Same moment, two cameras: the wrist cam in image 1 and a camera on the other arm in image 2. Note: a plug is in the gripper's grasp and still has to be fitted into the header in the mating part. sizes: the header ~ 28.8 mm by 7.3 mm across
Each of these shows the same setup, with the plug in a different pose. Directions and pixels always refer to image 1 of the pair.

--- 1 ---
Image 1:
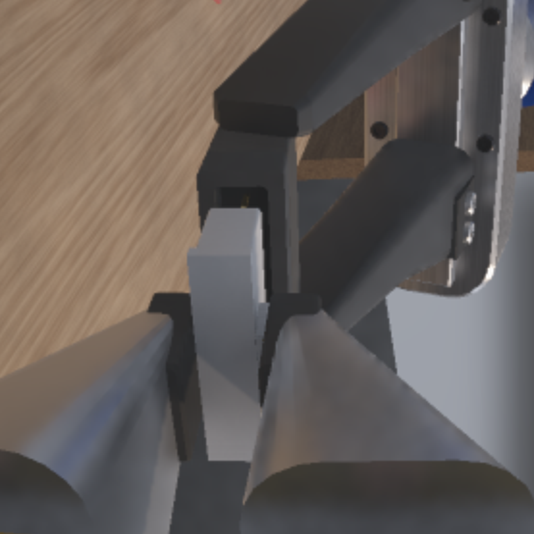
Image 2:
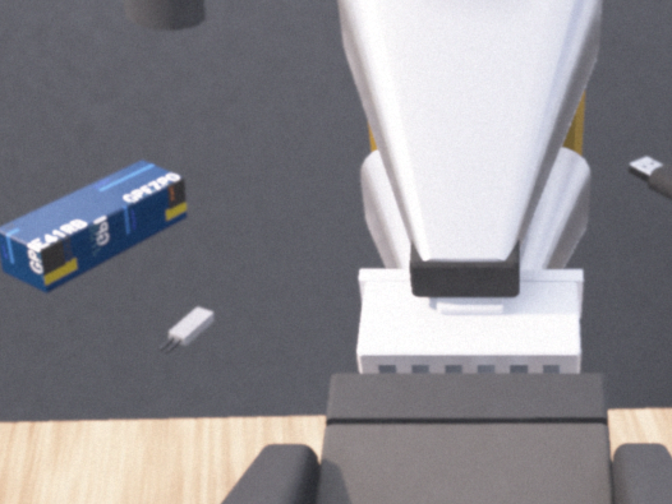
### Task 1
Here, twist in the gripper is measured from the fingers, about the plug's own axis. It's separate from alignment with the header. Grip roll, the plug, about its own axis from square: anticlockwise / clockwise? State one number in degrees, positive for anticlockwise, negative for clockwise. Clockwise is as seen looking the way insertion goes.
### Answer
0.0
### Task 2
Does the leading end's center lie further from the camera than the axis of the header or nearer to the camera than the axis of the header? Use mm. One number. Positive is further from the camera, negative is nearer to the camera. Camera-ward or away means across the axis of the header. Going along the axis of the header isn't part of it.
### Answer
+0.2
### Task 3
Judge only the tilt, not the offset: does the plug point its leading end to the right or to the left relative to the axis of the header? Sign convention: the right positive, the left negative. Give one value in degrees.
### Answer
-0.1
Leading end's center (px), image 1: [240, 303]
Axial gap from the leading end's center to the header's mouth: 5.8 mm

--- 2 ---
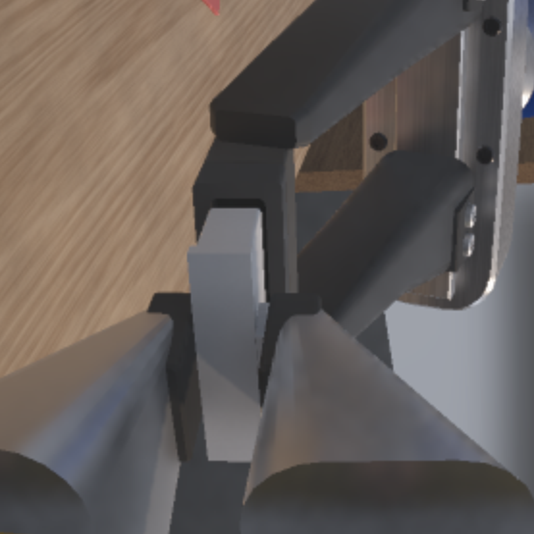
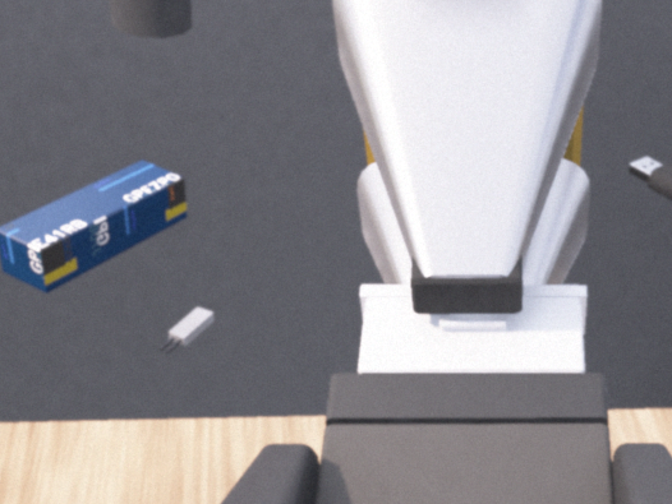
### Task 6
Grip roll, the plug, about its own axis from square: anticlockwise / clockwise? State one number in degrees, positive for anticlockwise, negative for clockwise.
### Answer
0.0
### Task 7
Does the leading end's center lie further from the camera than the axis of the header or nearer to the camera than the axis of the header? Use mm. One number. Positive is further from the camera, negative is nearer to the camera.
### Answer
-0.2
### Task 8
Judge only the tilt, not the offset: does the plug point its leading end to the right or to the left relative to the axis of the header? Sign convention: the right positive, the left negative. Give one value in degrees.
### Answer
0.0
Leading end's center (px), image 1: [240, 304]
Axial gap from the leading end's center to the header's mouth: 2.7 mm

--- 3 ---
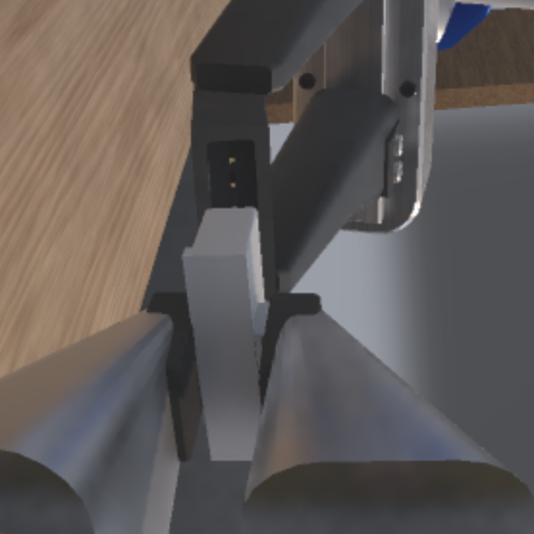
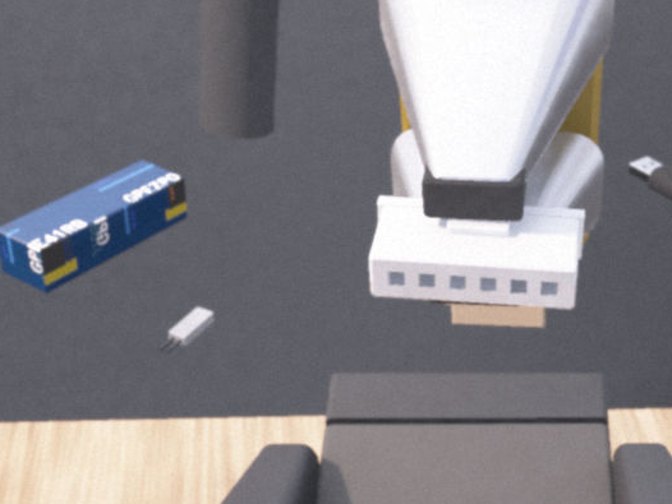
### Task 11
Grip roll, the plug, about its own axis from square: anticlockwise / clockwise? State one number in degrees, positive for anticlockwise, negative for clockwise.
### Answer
+1.7
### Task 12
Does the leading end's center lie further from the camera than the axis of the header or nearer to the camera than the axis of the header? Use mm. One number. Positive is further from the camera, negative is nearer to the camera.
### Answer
+0.1
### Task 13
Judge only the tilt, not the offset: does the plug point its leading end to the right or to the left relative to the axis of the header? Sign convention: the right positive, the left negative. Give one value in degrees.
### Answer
+8.2
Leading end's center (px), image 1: [240, 303]
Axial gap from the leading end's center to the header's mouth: 21.8 mm

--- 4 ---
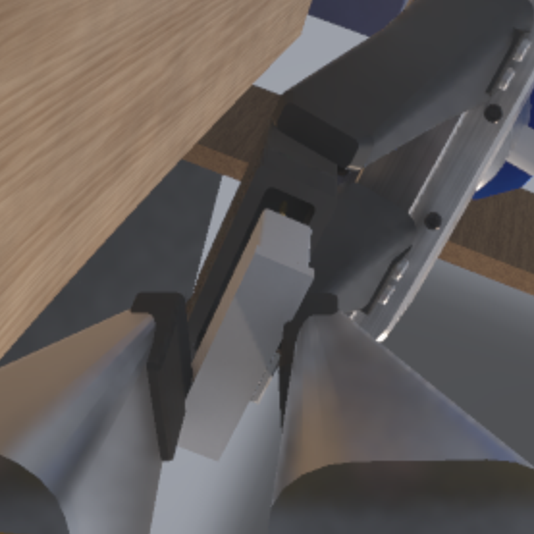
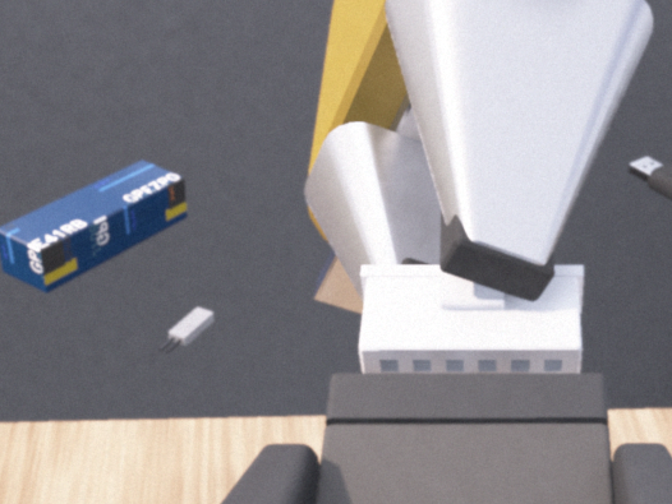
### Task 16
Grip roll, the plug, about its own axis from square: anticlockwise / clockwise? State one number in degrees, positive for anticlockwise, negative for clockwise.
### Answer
-25.7
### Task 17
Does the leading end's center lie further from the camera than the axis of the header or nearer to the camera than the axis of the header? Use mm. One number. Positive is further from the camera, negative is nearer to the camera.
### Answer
0.0
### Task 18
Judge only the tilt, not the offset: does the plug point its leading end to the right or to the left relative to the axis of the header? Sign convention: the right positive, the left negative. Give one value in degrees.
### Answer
-0.1
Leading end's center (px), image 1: [246, 304]
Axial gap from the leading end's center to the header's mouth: 6.6 mm

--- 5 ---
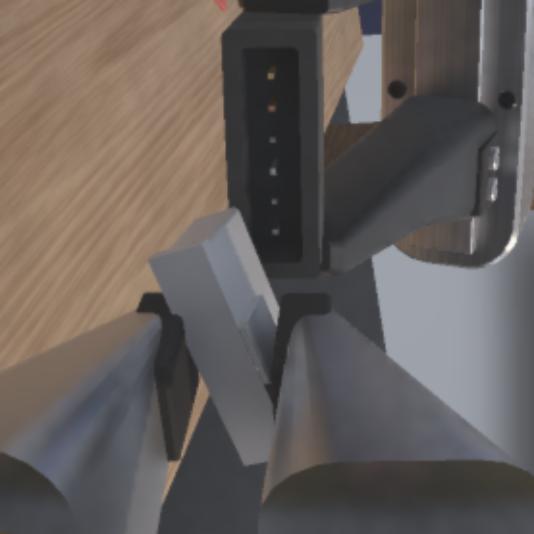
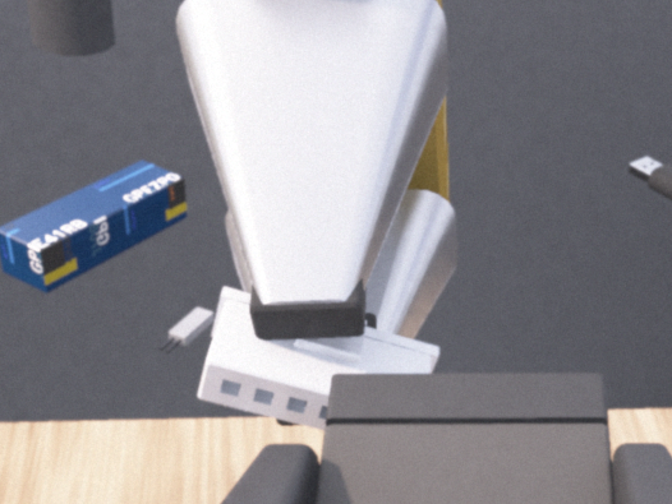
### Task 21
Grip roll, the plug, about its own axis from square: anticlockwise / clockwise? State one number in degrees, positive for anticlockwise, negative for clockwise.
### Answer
+19.7
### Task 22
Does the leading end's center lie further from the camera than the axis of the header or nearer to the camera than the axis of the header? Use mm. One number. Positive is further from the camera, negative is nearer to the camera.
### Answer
+20.2
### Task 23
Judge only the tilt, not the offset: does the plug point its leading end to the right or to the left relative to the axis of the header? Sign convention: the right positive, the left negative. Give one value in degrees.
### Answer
+8.4
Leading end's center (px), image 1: [254, 306]
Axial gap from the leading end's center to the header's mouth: 1.7 mm

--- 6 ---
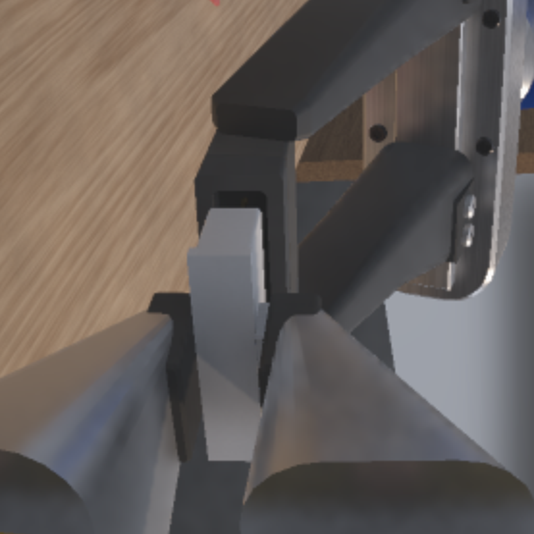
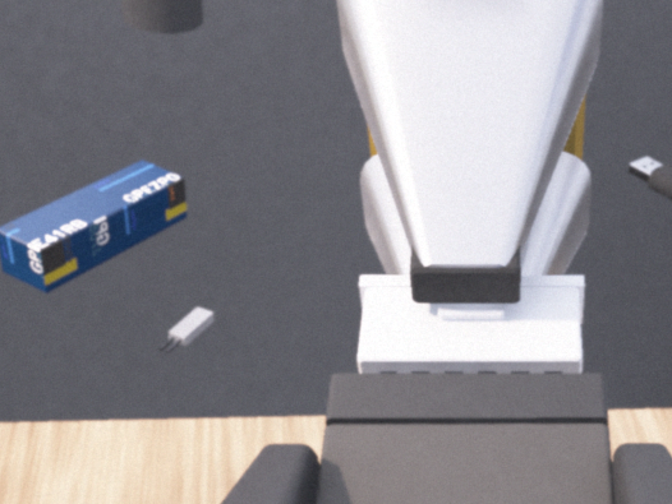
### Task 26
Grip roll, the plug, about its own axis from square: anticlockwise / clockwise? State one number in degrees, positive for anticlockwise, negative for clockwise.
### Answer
0.0
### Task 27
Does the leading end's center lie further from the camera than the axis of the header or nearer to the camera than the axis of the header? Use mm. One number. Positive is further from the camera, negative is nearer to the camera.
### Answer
0.0
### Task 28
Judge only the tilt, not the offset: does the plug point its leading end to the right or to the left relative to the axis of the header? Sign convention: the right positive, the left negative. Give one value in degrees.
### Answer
0.0
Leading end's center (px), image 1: [240, 303]
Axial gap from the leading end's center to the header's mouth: 4.6 mm
